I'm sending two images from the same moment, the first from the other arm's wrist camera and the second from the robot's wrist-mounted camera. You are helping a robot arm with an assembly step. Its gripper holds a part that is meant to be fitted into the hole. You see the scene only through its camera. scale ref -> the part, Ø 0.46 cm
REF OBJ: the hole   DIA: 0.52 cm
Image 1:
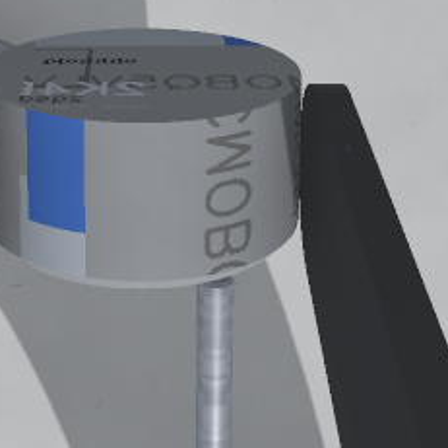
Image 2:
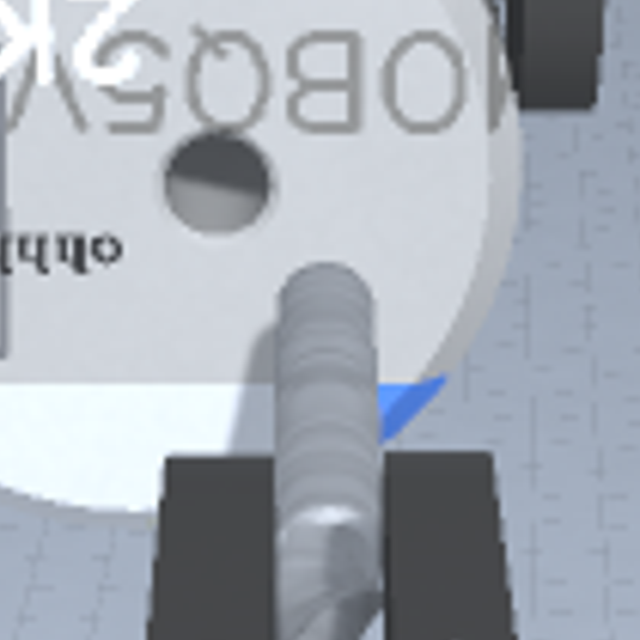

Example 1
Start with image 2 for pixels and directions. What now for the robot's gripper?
Shift the part 5.3 mm left and 2.9 mm to the near side. Then slide it straight in.
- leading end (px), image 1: (215, 276)
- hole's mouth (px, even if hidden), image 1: (174, 221)
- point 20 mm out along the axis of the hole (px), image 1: (174, 371)
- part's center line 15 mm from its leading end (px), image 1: (214, 385)
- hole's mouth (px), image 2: (216, 188)
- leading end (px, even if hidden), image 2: (325, 305)
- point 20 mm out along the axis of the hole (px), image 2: (207, 325)
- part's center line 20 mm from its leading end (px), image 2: (327, 462)
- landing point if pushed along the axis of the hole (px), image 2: (324, 246)
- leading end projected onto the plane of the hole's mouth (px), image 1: (216, 211)
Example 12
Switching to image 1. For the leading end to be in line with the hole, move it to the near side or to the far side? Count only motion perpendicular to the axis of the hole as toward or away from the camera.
near side
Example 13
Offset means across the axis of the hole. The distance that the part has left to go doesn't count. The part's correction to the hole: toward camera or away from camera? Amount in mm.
Toward camera, 3.2 mm.
